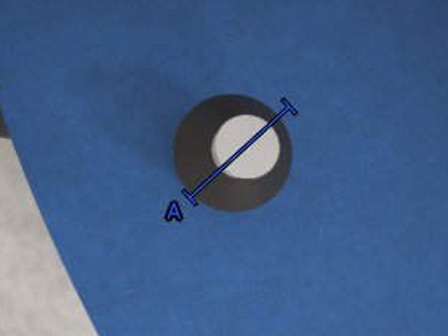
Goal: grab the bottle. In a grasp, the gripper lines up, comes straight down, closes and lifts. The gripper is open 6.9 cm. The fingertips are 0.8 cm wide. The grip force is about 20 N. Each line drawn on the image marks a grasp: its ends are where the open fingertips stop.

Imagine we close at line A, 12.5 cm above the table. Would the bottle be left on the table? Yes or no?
No
